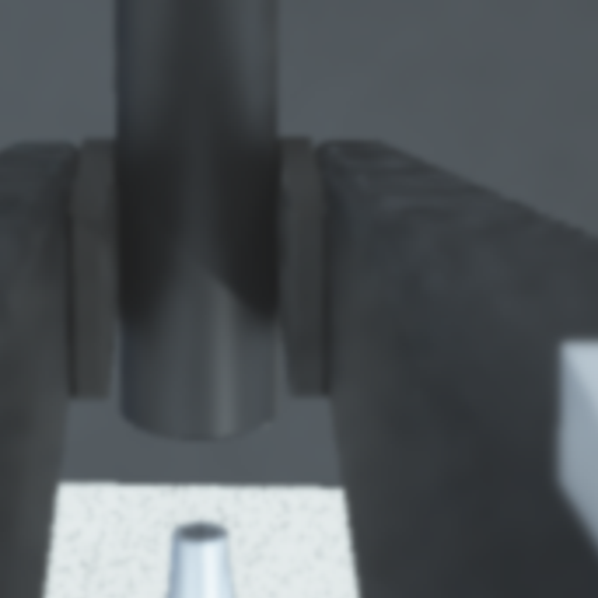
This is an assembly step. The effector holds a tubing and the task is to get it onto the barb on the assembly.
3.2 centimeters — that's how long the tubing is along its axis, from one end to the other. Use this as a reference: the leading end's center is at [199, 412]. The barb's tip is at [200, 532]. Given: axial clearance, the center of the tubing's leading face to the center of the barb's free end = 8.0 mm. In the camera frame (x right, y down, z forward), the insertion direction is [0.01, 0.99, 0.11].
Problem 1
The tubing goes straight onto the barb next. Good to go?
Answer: Yes. It's lined up and straight, so push it straight on.
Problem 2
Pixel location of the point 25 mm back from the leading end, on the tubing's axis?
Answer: [195, 31]
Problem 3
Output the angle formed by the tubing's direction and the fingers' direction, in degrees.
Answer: 90°
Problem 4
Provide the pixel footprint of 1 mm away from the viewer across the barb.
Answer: 6.3
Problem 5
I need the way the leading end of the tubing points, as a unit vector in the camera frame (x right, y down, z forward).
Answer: [0.01, 0.99, 0.11]
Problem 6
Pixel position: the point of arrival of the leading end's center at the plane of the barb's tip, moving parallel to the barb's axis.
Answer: [200, 532]
